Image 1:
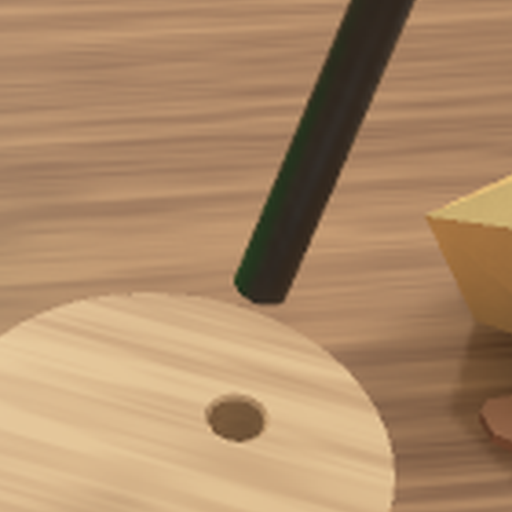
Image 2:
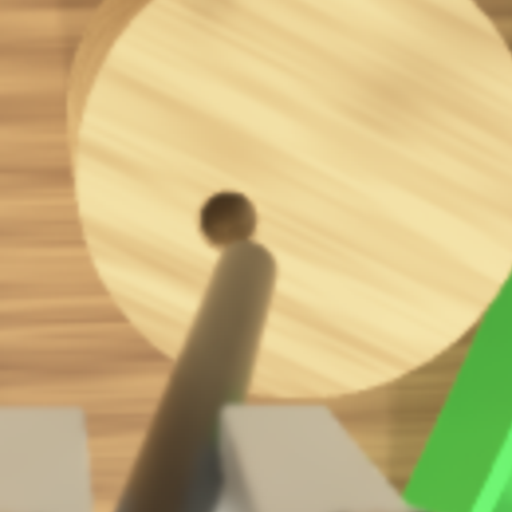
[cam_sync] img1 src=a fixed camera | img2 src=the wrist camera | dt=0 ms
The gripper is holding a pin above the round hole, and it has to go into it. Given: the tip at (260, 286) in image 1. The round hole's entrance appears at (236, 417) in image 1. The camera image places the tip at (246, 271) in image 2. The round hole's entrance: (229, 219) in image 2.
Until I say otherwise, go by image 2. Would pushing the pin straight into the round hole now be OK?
No. Swing the pin's back end 12° right, pivoting on its tip. Shift the pin 1 mm right and 1 mm up in the image. Then slide it straight in.

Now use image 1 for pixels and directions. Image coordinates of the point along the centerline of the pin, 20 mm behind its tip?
(318, 150)

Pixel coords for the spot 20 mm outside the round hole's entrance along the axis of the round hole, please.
(254, 293)

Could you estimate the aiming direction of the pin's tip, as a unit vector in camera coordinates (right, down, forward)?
[-0.29, 0.71, 0.64]

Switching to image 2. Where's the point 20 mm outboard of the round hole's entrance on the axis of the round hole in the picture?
(254, 263)

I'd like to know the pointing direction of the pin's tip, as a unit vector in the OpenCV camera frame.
[0.21, -0.25, 0.94]

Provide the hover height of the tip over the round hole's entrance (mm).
20

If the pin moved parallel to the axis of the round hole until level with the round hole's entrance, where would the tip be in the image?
(222, 225)

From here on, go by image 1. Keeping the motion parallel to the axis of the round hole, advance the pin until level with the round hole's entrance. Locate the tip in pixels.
(242, 413)

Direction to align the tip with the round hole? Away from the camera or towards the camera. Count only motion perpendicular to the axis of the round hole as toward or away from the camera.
towards

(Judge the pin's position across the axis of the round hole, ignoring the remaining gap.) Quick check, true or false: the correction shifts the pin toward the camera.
True
